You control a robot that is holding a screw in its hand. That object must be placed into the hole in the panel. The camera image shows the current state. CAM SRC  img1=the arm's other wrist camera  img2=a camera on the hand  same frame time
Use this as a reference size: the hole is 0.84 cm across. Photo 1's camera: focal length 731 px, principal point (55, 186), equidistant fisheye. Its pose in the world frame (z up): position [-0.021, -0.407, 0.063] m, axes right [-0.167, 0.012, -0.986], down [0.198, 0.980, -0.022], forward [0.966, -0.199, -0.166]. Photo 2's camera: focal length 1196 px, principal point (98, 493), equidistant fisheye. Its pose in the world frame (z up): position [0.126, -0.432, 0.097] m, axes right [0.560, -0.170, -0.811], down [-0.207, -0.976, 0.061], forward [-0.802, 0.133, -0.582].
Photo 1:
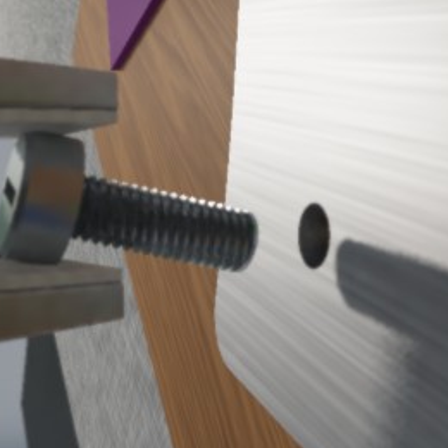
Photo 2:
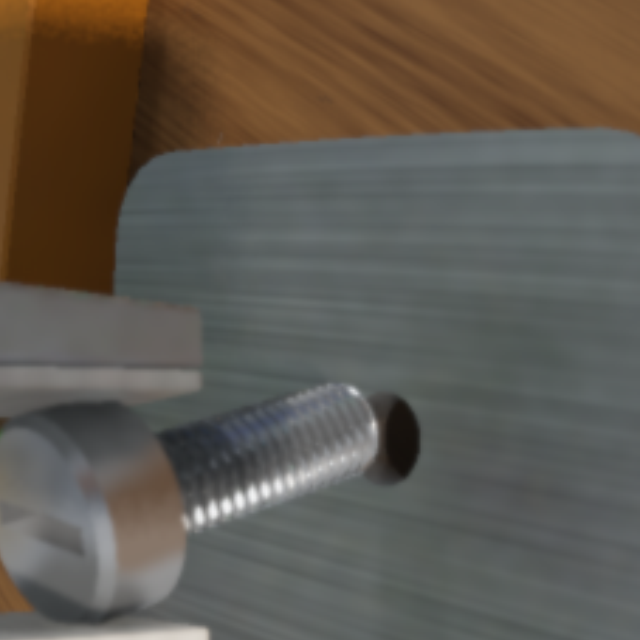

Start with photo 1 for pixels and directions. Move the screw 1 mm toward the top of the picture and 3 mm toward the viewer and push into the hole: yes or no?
No. Swing the screw's back end 11° toward the bottom of the picture and 3° away from the viewer, pivoting on its tip. Then make that move, and slide it straight in.
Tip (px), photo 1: (244, 242)
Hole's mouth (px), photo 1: (313, 235)
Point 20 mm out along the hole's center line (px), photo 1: (162, 235)
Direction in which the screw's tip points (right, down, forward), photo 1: [0.96, 0.21, 0.20]
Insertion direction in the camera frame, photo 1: [0.99, 0.02, 0.17]
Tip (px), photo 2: (344, 428)
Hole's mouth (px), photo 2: (384, 439)
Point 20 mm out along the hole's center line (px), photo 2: (214, 447)
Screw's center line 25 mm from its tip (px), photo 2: (97, 507)
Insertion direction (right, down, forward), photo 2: [0.81, -0.06, 0.58]
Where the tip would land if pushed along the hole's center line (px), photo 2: (408, 426)
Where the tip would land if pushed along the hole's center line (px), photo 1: (302, 242)

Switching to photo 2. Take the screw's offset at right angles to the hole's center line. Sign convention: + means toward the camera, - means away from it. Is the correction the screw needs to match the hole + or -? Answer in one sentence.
The correction is -.

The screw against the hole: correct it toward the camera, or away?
away
